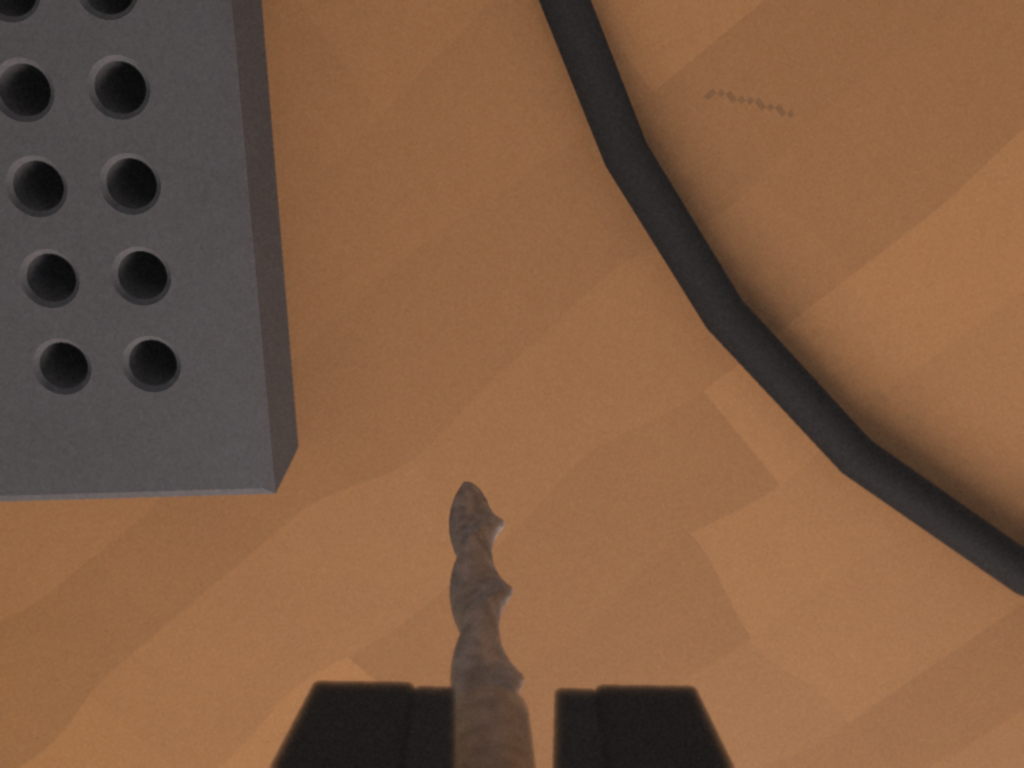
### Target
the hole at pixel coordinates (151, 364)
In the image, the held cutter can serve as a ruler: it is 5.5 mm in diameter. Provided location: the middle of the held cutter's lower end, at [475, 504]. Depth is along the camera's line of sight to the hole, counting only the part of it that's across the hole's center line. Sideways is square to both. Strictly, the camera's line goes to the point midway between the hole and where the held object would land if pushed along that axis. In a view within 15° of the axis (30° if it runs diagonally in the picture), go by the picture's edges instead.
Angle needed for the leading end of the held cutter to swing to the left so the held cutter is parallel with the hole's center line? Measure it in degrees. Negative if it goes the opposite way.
-3
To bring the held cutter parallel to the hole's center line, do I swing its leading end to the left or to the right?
right
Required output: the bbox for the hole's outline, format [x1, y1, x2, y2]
[127, 341, 175, 387]
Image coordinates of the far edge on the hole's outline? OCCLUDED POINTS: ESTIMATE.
[141, 384]
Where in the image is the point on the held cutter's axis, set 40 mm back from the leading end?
[491, 740]
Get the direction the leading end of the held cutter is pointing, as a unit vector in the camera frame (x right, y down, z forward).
[-0.06, -0.30, 0.95]
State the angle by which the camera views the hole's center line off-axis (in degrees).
22 degrees
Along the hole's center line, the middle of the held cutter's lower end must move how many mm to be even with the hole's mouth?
23.4 mm
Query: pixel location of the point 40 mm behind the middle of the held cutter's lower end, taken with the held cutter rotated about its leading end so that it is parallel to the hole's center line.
[467, 730]
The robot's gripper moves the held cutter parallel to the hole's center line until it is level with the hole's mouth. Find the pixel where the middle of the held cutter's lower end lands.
[478, 430]
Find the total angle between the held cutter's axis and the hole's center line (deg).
3 degrees
